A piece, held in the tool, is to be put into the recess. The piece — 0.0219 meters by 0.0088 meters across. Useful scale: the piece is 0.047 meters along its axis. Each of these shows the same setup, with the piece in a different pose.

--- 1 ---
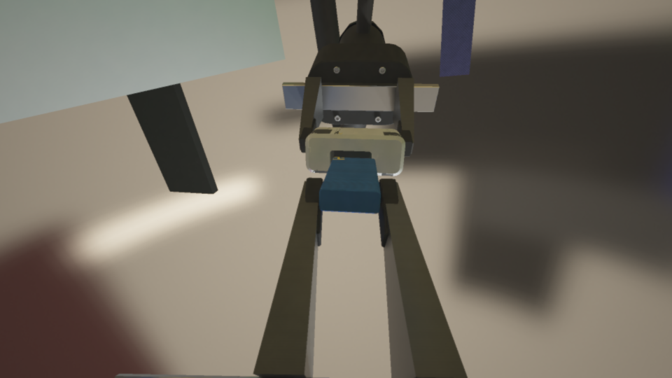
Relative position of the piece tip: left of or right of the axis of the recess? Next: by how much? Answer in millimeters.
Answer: right, 1.9 mm

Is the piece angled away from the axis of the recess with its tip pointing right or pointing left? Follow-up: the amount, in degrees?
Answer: 0°
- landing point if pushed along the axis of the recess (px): [354, 161]

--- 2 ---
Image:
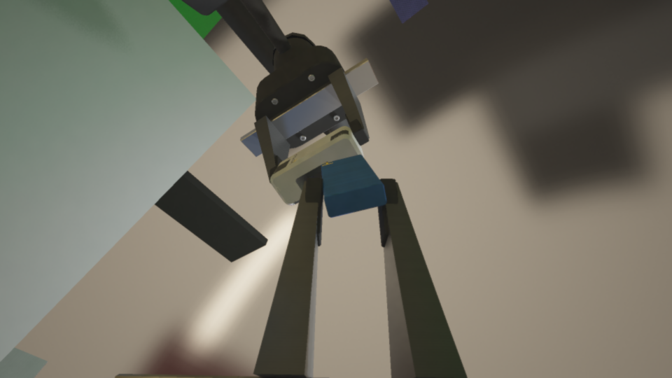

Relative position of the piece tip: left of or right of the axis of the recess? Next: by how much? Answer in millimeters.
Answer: right, 13.9 mm

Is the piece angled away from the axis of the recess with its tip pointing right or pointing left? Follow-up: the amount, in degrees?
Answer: left, 5°
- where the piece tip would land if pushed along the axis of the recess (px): [342, 160]

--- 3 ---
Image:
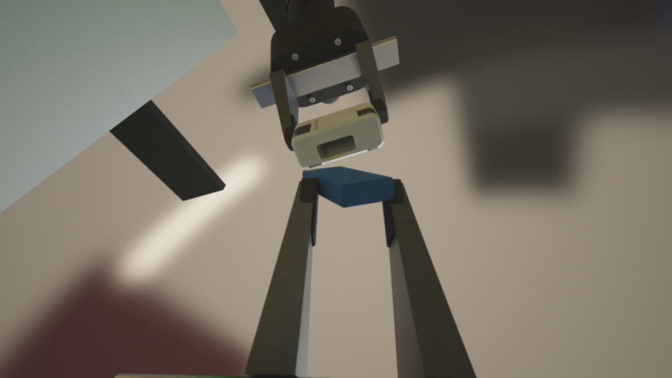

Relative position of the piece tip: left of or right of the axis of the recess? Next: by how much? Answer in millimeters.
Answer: left, 7.8 mm

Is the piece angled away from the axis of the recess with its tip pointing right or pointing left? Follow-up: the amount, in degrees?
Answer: left, 21°
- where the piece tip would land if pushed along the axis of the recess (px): [323, 153]
